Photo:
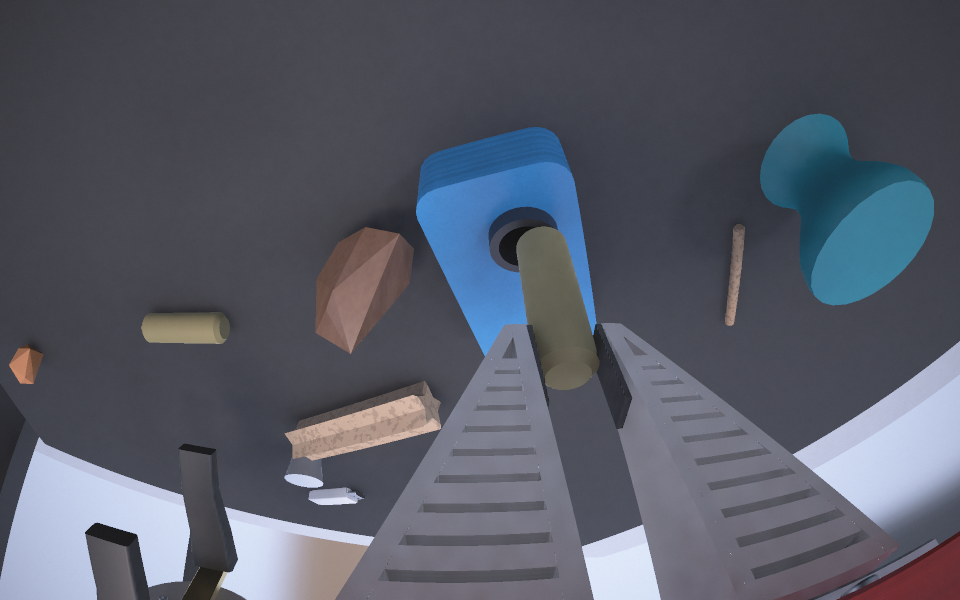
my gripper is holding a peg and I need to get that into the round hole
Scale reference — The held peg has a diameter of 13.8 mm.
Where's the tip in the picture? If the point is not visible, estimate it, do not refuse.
(540, 243)
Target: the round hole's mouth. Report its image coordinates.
(525, 247)
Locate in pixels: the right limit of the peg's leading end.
(558, 239)
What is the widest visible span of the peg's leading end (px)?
36
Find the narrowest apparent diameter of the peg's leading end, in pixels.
28
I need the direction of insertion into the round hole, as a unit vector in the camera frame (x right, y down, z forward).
[-0.04, -0.75, 0.66]
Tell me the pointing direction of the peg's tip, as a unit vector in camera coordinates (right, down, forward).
[-0.03, -0.70, 0.72]
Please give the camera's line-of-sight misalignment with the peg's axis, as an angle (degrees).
38
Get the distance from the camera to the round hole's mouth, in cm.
12.8 cm
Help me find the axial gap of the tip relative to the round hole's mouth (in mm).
1.5
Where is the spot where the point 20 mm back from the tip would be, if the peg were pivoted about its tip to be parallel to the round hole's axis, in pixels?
(551, 297)
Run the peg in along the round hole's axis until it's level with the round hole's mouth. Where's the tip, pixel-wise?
(539, 239)
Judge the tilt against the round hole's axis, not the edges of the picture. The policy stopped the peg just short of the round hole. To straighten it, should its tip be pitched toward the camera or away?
Its tip should be pitched toward the camera.
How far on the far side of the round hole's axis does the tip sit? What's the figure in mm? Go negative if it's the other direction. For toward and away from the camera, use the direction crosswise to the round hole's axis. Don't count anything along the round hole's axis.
-1.8
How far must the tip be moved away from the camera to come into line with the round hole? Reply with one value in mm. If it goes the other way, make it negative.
1.8
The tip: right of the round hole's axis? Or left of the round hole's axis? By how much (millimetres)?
4.3 mm right
